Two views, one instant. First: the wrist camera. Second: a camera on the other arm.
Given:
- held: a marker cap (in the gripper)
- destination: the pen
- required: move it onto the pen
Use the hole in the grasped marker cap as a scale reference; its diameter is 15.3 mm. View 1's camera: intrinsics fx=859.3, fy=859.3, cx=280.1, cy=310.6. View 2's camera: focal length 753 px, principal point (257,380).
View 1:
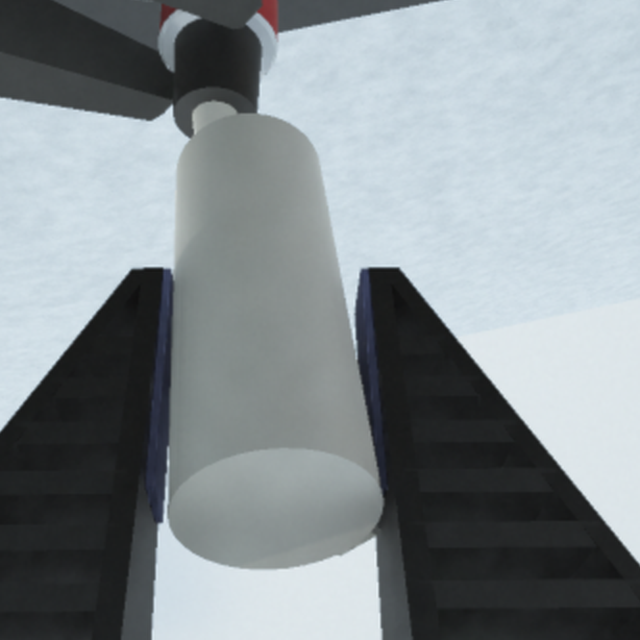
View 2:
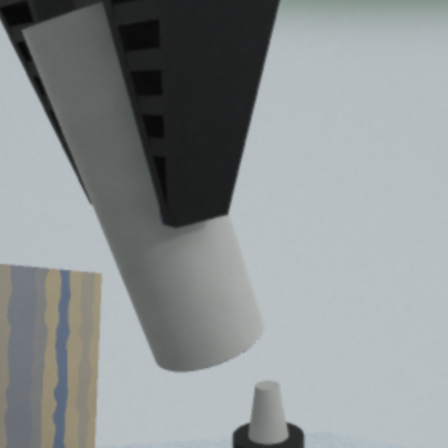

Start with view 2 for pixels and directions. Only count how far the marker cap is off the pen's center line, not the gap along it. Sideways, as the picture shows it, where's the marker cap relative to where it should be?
Too far left

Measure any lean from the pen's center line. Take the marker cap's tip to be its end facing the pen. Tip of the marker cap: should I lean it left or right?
Left.

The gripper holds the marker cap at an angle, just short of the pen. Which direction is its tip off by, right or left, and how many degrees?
Right, 16 degrees

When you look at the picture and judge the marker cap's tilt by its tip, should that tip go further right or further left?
The tip should go further left.

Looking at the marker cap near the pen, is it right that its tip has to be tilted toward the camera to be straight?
Yes
